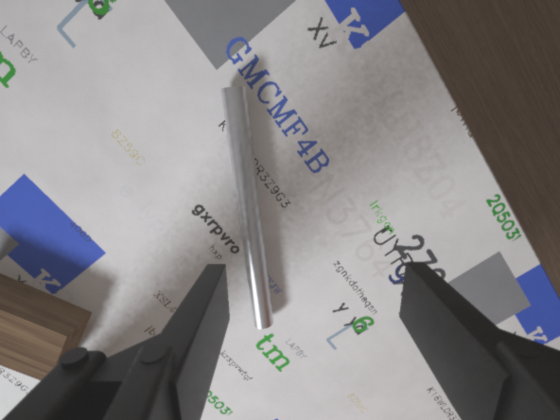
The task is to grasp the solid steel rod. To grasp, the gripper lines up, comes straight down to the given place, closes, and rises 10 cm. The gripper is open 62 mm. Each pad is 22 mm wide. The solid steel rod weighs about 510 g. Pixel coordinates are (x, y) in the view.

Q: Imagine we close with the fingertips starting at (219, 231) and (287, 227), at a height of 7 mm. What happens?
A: It's held firmly, and lifts cleanly.
